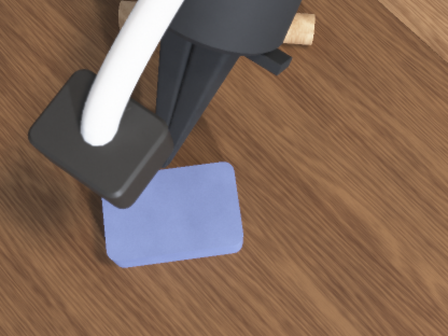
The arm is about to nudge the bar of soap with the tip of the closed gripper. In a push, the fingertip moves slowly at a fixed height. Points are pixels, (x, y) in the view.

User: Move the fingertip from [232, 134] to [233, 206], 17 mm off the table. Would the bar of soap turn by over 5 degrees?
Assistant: Yes.

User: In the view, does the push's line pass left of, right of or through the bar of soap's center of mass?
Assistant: Right of it

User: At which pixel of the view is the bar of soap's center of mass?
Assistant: [173, 215]
